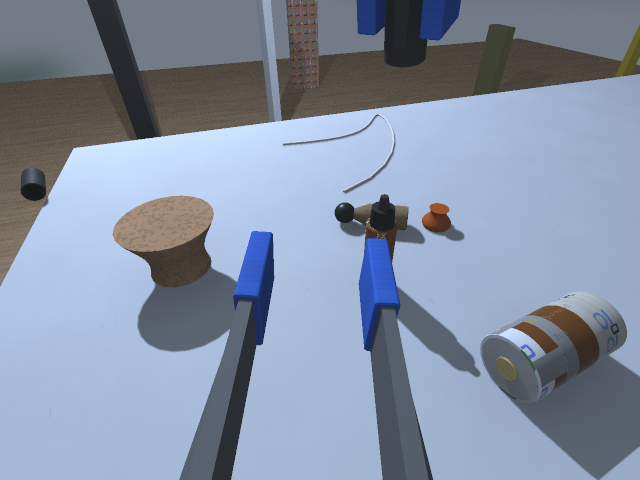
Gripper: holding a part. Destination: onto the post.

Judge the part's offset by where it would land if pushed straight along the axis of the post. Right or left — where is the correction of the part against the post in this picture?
Left

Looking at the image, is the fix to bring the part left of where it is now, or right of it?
The fix is to bring it left.

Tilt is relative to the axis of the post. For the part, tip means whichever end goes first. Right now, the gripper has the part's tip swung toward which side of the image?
Right

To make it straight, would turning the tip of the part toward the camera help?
Yes

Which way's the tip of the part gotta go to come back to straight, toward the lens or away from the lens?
Toward
